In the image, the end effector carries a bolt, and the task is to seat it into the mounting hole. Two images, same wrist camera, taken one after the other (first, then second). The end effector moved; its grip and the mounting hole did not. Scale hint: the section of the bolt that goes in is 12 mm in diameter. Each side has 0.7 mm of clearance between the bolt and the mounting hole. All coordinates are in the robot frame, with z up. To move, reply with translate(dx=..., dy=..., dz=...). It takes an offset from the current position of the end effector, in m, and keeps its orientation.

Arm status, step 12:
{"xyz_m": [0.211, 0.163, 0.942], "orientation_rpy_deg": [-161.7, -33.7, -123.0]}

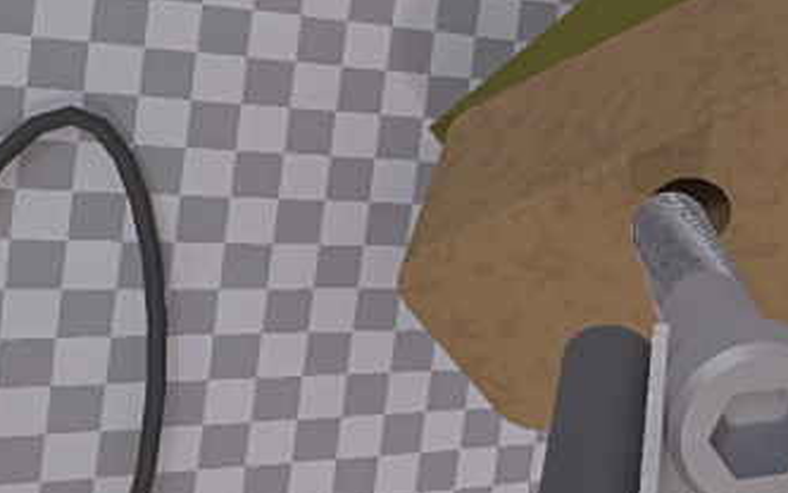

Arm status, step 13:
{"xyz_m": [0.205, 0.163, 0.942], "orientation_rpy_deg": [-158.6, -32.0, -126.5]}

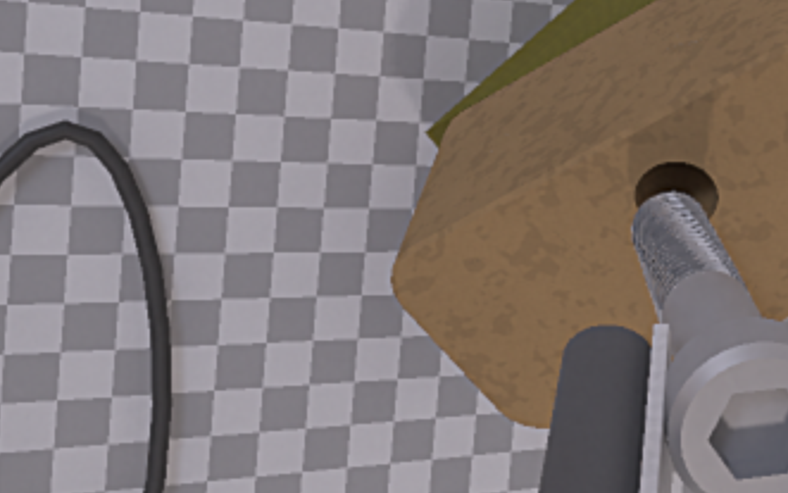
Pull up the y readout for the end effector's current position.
0.163 m
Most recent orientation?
[-158.6, -32.0, -126.5]
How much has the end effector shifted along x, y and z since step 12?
[-0.006, 0.000, 0.000]
